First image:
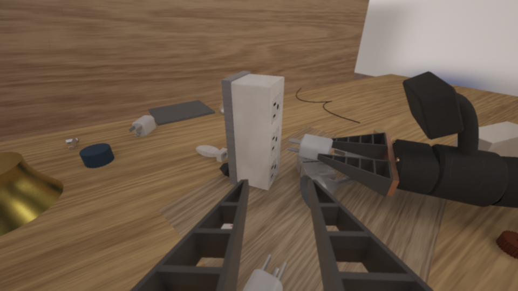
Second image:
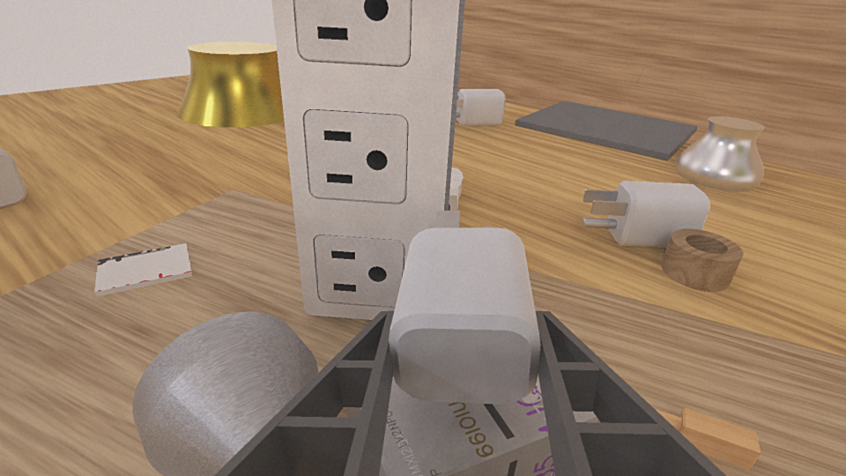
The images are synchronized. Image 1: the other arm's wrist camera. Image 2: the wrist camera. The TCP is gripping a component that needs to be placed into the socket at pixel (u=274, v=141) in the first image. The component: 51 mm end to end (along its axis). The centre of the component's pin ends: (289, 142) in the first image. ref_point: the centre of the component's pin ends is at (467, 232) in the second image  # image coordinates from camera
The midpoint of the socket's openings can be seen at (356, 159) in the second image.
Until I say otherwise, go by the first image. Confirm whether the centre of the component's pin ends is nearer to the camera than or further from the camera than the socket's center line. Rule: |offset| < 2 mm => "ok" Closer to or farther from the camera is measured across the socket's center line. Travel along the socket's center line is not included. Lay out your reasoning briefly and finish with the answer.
The first image: leading end at (289, 142), socket at (274, 141)
The second image: leading end at (467, 232), socket at (356, 159)
Let g be the gap along the axis, d the offset away from the first image's camera, and s the offset downward in the first image
s ≈ -2.2 mm
In the first image it looks 19.0 mm out along the axis: 0.97 g + 0.26 d = 19.0
In the second image it looks 36.5 mm across the axis (right is positive): 1.0 d = 36.5
Solving: g = 9.8 mm, d = 36.5 mm
=> further
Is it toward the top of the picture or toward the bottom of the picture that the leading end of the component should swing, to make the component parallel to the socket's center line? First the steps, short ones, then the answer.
Leading end at (289, 142)
50 mm back along its center line: (329, 150)
If it were straight, that would be at (330, 149)
The difference has a component of 1.4 px toward the bottom of the picture
At about 0.83 px/mm, that's 1.4 / 0.83 = 1.7 mm
Its tail end leans asin(1.7 / 50) = 2° that way, so its leading end points toward the top of the picture
=> down
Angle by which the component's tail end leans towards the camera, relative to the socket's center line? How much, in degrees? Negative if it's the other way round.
1
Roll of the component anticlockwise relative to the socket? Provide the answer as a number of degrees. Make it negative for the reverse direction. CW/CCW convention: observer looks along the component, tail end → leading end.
6
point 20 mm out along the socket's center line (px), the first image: (292, 144)
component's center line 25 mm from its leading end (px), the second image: (465, 285)
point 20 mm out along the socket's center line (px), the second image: (340, 186)
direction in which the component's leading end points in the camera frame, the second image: [0.10, -0.51, 0.86]
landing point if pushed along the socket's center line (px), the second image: (466, 216)
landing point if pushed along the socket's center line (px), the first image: (282, 140)
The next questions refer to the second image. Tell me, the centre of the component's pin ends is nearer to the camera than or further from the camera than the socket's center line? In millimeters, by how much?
further, 10.2 mm
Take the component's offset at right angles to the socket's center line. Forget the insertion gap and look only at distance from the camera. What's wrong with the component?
Too far from the camera.
